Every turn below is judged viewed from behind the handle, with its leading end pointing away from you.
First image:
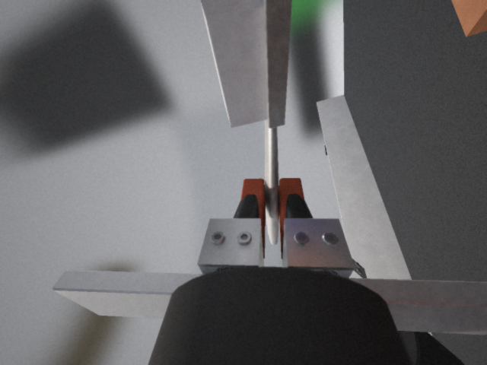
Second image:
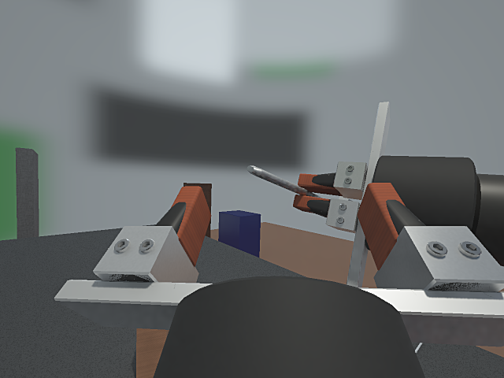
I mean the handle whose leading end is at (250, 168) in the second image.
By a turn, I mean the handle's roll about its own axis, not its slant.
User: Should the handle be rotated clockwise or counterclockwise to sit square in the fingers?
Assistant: Clockwise
